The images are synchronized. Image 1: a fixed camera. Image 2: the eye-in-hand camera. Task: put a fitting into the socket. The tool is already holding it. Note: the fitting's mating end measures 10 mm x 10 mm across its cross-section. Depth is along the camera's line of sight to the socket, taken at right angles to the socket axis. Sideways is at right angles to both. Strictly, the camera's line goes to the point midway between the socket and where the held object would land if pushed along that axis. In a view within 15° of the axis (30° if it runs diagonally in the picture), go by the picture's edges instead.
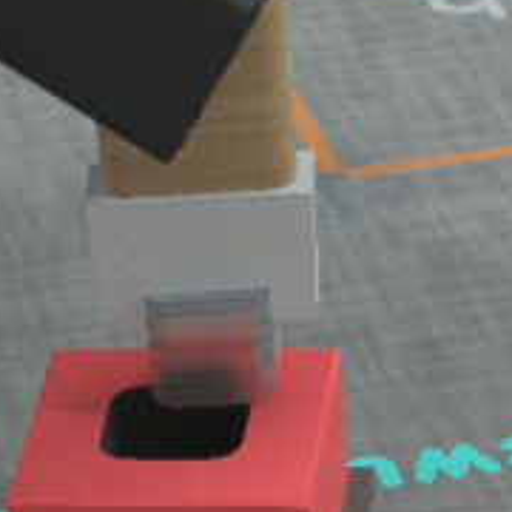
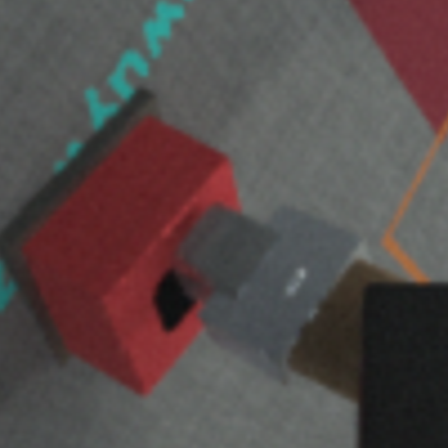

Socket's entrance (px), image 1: (176, 421)
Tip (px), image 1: (216, 375)
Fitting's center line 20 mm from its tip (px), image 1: (197, 147)
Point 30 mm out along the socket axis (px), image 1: (145, 76)
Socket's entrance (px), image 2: (187, 282)
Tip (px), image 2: (201, 247)
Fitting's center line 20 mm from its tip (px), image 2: (346, 323)
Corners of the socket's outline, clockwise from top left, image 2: (208, 222), (222, 274), (166, 340), (149, 291)
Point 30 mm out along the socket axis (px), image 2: (406, 399)
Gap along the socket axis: 1 mm
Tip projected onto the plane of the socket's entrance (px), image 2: (193, 243)
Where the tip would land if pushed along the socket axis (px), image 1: (217, 388)
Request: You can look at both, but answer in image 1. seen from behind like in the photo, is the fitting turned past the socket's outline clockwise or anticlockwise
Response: anticlockwise
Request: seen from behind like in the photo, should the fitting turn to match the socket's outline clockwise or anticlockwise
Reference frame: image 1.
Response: clockwise
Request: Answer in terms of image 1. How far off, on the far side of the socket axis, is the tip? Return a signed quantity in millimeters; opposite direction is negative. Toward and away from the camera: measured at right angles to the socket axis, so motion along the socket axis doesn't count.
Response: 5
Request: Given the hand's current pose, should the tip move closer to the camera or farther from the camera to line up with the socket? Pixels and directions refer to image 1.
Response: Closer
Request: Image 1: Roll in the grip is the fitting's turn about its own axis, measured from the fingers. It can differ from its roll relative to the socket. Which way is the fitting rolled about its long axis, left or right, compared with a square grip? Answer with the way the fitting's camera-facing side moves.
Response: Right
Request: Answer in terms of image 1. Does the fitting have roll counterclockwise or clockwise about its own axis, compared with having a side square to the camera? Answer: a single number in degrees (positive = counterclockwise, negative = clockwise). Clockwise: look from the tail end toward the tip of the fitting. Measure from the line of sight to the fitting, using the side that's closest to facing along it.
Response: -4
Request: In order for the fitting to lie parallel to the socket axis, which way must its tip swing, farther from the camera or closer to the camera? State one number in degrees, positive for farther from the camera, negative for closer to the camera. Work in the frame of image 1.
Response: 1
